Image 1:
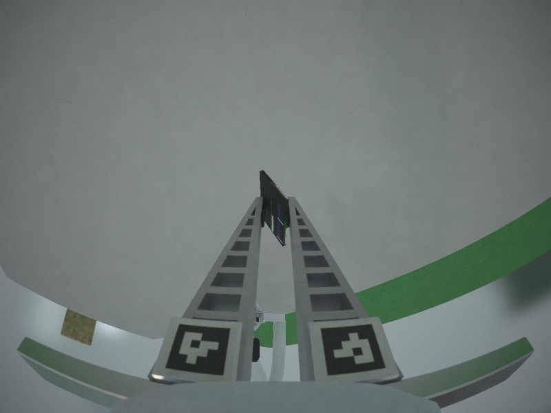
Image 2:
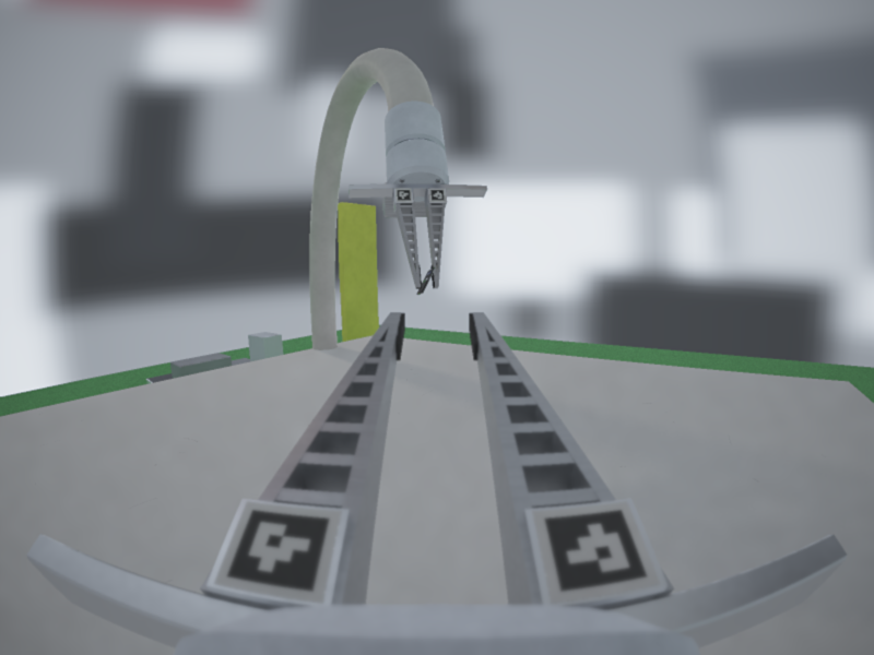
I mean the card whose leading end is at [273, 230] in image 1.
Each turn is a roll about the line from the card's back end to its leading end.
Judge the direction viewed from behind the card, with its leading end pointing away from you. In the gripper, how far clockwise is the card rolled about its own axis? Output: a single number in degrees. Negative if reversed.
-29
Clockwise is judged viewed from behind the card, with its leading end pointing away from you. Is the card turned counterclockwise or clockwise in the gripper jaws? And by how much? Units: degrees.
counterclockwise, 29°
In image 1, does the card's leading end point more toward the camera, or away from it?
away
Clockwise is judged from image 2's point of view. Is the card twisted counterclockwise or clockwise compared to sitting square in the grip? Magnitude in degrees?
clockwise, 29°
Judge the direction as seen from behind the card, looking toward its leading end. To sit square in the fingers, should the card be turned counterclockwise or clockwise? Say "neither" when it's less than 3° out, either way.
clockwise
